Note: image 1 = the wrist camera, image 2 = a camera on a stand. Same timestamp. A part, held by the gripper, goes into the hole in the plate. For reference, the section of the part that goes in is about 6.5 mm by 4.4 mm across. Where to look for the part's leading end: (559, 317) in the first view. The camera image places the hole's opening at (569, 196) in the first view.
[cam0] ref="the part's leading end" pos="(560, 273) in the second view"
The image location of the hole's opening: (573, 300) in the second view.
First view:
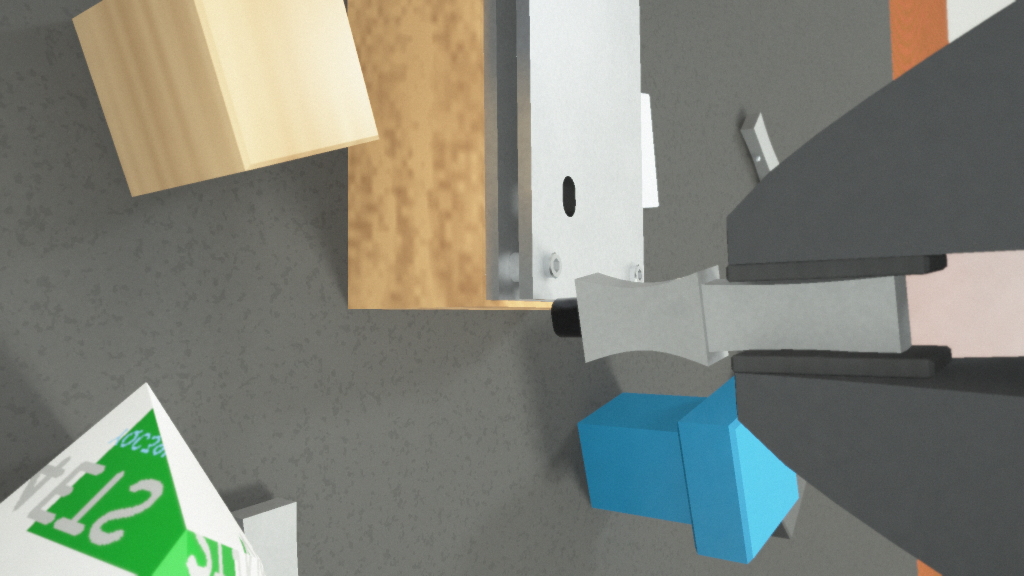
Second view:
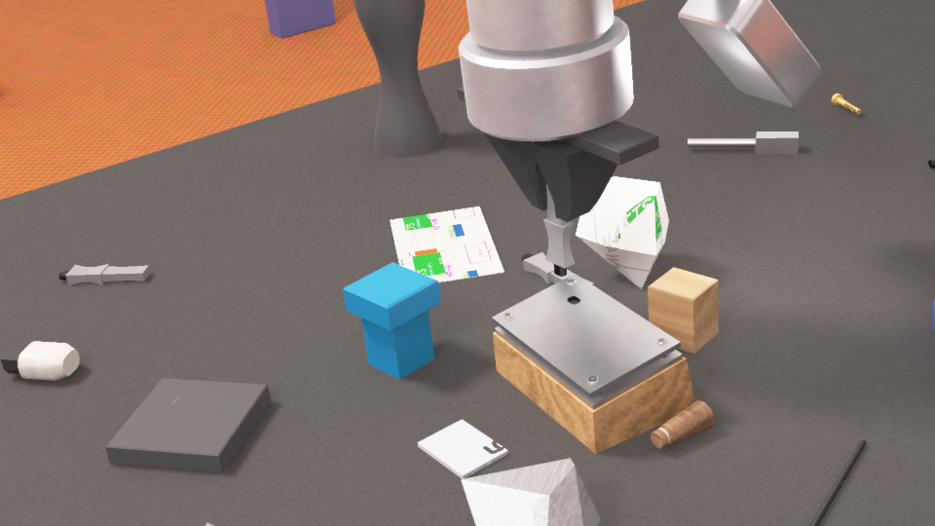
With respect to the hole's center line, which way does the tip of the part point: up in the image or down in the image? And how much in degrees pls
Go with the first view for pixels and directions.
1.1° down

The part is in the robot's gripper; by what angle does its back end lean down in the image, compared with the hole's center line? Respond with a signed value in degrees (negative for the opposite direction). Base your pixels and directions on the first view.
-1.1

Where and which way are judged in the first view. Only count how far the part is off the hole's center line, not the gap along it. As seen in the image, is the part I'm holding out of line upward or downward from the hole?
downward

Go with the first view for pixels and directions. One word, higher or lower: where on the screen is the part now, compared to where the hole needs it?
lower

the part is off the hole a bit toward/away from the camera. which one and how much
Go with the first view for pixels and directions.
toward, 9.0 mm

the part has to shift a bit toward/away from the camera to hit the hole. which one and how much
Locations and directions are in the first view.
away, 9.0 mm

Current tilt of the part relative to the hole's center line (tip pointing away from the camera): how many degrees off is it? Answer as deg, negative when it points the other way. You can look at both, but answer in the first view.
9.5

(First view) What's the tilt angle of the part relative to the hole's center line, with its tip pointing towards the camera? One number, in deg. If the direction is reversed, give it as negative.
-9.5

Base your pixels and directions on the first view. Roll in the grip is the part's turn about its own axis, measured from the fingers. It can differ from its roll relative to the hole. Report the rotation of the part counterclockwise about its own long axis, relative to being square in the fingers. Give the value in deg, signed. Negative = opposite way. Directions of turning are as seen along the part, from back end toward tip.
6.4

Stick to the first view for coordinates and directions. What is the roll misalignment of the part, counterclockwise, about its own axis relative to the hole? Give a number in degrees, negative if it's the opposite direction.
11.3

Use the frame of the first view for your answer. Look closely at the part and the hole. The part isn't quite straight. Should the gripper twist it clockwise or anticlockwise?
clockwise

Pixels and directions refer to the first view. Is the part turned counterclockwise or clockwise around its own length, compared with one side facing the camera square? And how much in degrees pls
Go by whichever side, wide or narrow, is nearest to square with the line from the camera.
11.0° counterclockwise
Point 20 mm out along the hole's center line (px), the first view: (682, 185)
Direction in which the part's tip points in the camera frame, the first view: [-0.76, 0.04, 0.65]
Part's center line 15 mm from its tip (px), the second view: (559, 245)
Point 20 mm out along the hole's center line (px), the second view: (566, 263)
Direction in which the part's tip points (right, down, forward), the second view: [0.07, 0.89, 0.45]
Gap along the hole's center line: 1.6 mm
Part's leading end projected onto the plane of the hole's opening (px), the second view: (561, 276)
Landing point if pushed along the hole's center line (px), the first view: (551, 317)
